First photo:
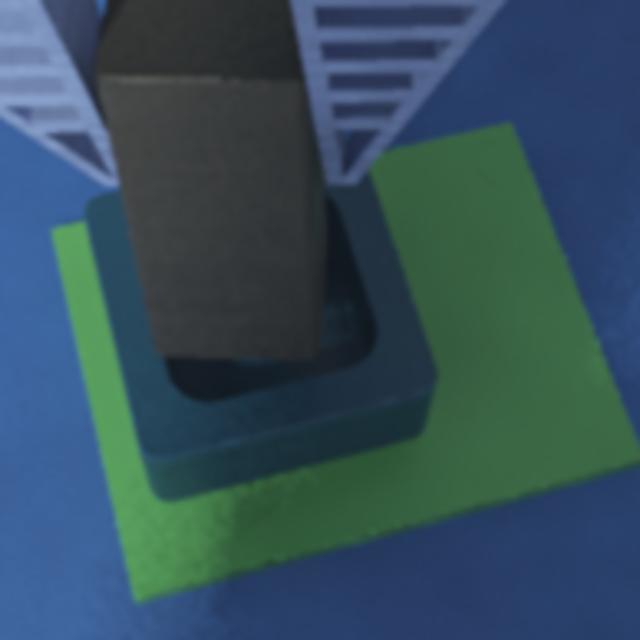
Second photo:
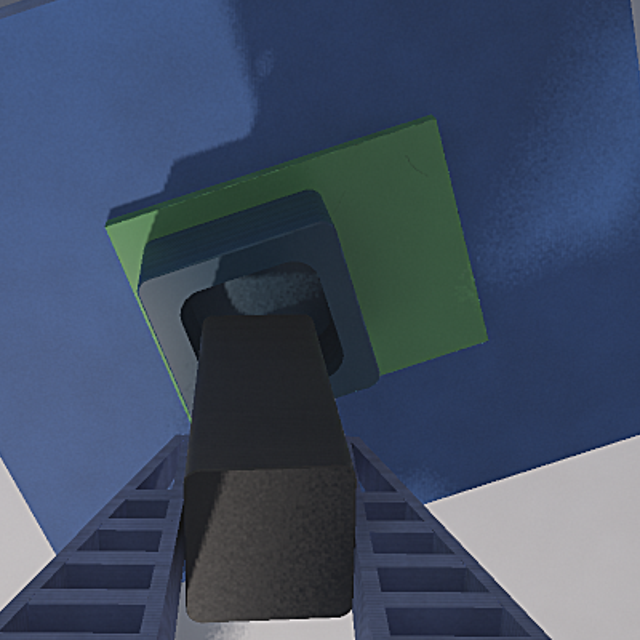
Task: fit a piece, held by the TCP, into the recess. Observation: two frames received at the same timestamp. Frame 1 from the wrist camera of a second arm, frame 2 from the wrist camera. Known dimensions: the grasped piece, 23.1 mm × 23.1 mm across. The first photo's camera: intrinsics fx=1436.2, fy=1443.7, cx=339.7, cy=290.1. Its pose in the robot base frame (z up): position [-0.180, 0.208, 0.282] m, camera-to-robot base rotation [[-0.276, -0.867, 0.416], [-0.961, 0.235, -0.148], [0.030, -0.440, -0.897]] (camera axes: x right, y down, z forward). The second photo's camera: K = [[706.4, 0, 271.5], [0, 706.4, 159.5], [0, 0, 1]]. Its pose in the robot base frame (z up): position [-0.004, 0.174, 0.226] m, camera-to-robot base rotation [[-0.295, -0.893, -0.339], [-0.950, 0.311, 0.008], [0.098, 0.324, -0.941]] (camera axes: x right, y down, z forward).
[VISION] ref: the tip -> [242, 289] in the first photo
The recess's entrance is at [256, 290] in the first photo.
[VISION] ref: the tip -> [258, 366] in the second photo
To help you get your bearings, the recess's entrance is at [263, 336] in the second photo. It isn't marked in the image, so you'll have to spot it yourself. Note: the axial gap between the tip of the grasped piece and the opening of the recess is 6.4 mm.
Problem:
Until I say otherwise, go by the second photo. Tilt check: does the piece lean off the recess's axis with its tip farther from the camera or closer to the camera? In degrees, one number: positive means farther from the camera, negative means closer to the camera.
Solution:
10
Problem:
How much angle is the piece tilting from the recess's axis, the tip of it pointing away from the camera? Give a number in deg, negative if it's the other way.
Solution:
10
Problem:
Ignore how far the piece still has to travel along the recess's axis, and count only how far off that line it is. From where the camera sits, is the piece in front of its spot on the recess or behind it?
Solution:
behind
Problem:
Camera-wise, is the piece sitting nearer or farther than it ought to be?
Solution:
farther
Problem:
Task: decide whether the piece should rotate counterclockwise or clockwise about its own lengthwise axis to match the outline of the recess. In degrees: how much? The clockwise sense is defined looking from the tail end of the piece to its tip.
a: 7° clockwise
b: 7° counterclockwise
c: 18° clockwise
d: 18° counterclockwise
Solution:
d
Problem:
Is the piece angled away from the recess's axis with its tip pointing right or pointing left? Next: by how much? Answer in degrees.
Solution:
2° right
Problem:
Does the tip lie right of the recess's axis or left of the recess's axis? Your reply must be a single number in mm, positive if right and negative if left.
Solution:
-2.1
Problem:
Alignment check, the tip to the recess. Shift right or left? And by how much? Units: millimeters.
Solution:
2.1 mm right
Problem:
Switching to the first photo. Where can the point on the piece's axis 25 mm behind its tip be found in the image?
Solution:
[228, 173]
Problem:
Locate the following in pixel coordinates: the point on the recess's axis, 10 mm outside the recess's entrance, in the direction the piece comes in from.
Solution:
[254, 258]
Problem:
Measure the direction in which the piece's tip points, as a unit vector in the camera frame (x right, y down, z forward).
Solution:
[0.01, 0.59, 0.81]
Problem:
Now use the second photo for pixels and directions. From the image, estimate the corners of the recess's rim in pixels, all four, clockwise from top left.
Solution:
[172, 299], [311, 254], [349, 370], [219, 412]
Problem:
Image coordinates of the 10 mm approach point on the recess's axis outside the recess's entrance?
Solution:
[268, 363]
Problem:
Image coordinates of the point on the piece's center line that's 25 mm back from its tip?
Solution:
[262, 431]
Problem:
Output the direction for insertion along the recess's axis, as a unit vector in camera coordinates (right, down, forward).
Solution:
[-0.10, -0.32, 0.94]
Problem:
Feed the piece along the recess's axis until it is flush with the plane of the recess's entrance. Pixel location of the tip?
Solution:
[256, 349]
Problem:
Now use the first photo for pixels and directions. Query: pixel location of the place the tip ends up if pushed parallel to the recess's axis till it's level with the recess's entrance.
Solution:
[243, 309]
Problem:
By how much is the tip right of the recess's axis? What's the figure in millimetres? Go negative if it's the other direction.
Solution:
-2.0
